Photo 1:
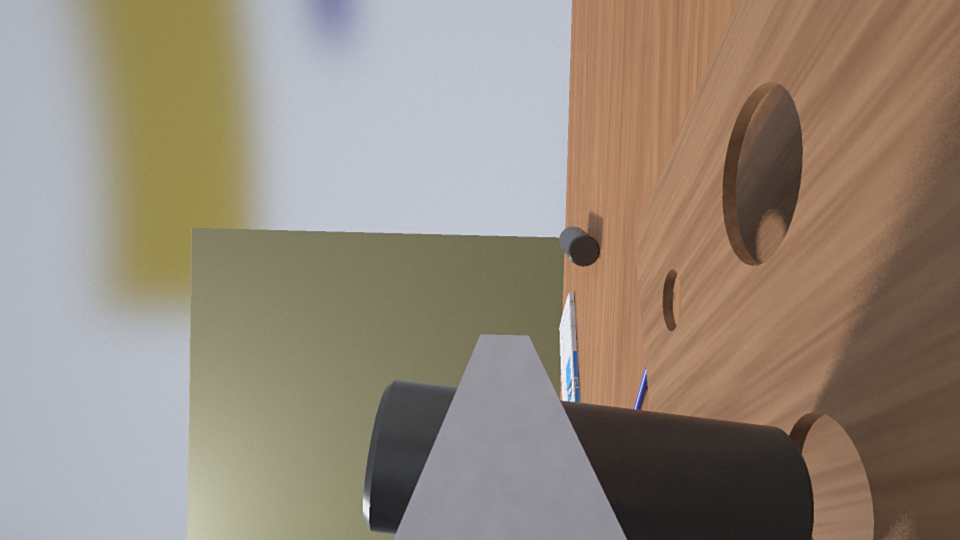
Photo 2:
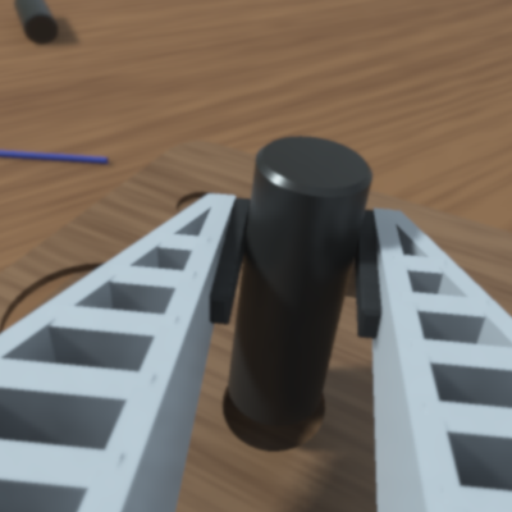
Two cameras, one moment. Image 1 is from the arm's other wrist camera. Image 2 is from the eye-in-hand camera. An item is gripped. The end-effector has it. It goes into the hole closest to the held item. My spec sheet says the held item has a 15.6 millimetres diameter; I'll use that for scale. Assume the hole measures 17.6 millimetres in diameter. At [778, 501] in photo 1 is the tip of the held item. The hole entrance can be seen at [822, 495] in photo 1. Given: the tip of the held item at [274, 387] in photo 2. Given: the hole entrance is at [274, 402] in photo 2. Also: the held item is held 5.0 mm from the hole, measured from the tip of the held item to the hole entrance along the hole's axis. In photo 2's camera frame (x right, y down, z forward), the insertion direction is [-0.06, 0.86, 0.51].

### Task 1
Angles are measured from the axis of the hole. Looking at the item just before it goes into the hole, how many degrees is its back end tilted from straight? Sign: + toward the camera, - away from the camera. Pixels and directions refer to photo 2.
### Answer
-4°
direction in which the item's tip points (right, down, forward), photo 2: [-0.14, 0.88, 0.45]
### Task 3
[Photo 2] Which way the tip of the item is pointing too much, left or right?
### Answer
It points too much to the left.
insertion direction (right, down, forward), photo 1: [1.00, 0.03, 0.00]
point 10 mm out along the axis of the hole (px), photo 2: [276, 363]
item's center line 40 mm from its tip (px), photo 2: [312, 178]
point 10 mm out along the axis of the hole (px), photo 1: [729, 493]
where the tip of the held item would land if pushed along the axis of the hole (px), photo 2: [273, 406]
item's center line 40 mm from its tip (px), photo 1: [404, 455]
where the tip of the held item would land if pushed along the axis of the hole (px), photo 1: [825, 503]
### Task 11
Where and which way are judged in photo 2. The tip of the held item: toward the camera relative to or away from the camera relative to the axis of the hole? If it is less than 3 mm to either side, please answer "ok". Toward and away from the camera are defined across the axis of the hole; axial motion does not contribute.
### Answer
ok
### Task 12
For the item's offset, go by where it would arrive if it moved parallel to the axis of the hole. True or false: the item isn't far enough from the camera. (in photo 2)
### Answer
True
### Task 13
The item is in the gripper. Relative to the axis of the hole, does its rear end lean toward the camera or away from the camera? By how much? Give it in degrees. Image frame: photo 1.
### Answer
toward, 2°
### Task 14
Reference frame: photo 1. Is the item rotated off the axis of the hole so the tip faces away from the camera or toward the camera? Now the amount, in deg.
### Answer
away, 2°
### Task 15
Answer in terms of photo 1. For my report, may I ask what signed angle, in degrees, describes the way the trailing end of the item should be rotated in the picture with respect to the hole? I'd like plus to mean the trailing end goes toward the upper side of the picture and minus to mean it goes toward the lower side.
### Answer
-5°
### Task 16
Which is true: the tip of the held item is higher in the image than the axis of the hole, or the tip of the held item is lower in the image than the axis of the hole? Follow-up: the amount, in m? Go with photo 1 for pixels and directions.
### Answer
lower, 0.001 m
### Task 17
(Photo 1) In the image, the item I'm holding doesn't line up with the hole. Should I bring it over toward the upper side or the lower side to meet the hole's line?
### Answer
upper
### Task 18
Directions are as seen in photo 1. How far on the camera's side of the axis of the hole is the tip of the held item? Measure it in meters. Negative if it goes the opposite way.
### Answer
0.000
